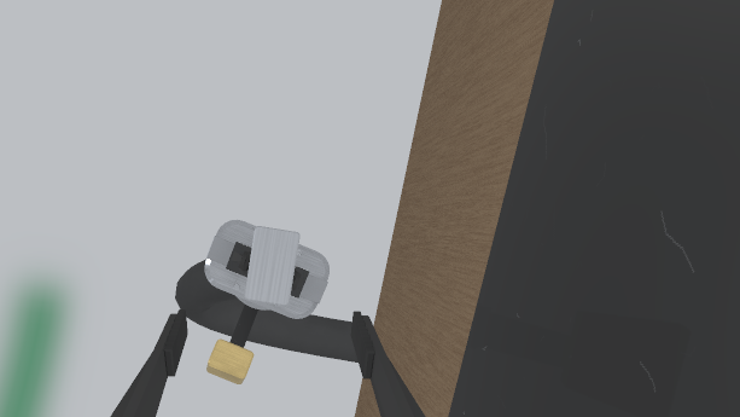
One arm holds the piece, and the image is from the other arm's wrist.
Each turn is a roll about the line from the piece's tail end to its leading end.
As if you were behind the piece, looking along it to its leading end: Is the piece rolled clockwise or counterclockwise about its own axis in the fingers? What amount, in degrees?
Clockwise, 13°
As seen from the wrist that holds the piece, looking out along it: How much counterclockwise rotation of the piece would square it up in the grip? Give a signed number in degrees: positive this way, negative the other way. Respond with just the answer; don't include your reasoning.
13
